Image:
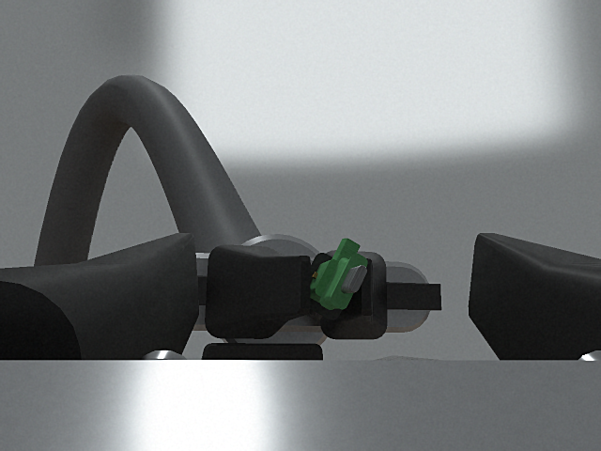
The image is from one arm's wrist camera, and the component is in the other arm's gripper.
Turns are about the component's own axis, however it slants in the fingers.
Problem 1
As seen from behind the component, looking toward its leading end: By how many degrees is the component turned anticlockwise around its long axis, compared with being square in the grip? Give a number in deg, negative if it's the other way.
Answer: 27
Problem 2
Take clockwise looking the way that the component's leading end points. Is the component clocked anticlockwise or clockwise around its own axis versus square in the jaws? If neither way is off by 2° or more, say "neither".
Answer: anticlockwise
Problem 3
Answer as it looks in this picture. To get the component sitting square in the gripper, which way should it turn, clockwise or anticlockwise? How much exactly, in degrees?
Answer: 27° anticlockwise
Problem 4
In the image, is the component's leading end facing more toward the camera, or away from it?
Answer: toward
